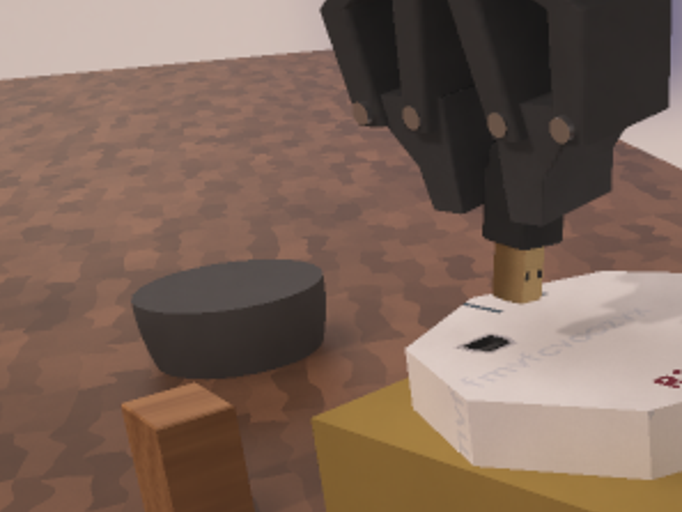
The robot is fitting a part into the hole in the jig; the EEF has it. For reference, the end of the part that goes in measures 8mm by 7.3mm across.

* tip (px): (518, 297)
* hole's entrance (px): (488, 344)
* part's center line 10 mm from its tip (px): (521, 250)
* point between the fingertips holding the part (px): (522, 200)
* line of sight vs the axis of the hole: 71°
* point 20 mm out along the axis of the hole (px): (478, 251)
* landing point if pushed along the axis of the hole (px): (523, 344)
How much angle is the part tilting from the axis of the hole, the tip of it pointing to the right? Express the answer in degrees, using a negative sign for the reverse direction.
-9
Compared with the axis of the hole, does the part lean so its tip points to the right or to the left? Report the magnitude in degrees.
left, 9°
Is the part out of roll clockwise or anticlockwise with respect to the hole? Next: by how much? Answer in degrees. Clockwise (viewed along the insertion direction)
Unclear from this view: somewhere between 21° clockwise and 7° anticlockwise. A closer look or another angle would help.
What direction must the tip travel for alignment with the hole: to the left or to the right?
left
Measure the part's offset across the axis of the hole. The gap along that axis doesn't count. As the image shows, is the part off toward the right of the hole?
Yes
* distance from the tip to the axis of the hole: 7.5 mm
